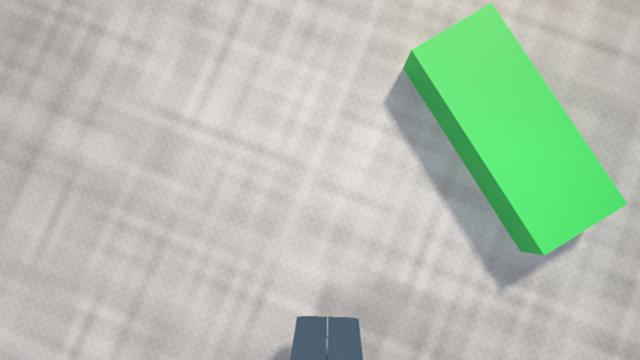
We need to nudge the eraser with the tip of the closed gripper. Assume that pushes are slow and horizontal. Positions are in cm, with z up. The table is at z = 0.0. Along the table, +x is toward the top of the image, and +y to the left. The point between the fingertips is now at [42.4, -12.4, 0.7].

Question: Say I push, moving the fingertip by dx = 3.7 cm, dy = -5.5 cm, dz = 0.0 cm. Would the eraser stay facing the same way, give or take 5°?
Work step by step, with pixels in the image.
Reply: The push goes from [327, 336] to [570, 168].
In the image, it goes mostly right.
The center of mass is at [506, 130].
The push's line passes below the center of mass.
Pushing right, below the center of mass, turns it counterclockwise.
Answer: No
